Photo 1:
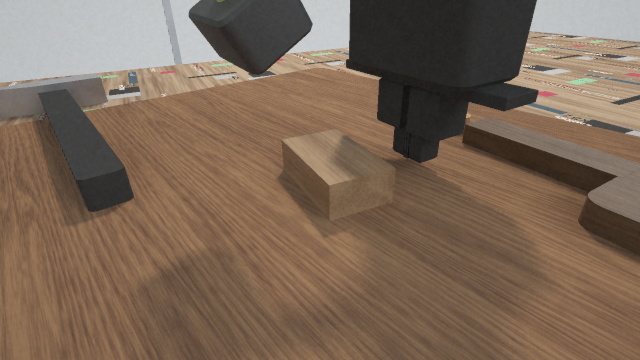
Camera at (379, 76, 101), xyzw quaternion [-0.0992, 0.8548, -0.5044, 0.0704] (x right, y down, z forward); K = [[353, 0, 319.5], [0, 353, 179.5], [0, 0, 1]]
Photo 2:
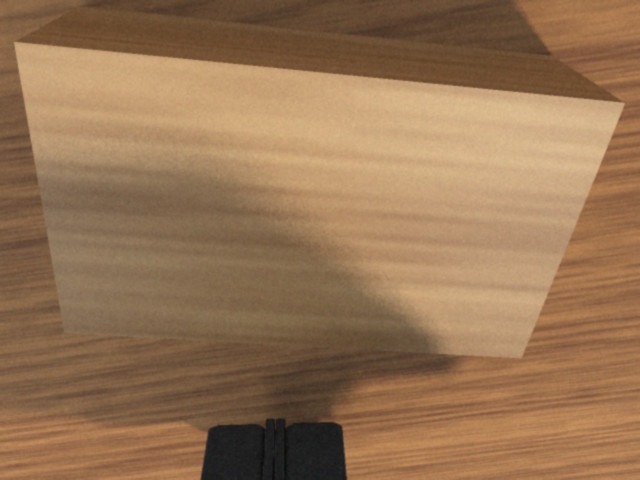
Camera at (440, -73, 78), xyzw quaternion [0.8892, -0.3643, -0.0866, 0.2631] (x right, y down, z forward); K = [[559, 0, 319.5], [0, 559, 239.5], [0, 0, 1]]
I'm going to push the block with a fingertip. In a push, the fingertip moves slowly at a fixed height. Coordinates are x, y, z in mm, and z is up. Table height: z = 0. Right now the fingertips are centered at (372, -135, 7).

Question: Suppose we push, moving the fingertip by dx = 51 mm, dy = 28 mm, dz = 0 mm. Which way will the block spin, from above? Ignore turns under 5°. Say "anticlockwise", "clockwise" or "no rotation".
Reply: anticlockwise

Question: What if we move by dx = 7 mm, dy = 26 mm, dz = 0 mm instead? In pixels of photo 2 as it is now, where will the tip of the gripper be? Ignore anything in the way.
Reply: (192, 355)

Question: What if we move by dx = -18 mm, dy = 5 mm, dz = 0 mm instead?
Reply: (200, 476)

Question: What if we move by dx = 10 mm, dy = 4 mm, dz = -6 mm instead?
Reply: (297, 383)
